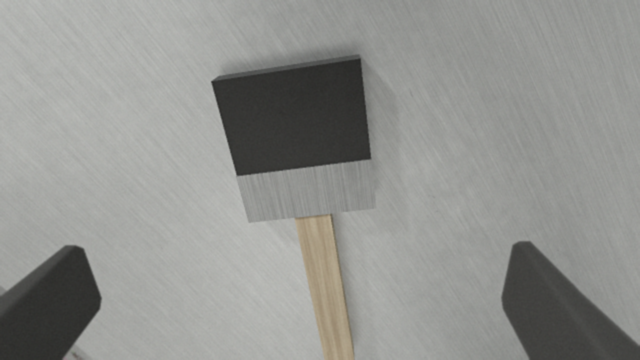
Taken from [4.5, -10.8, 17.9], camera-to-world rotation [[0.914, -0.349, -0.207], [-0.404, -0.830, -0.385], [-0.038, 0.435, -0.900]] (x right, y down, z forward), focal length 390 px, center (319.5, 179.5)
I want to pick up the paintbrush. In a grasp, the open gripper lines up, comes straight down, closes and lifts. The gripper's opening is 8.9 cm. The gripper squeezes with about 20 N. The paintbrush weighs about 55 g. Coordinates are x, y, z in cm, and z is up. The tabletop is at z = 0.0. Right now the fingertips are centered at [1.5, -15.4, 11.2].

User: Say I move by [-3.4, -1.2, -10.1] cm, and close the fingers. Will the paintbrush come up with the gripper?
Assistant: No.
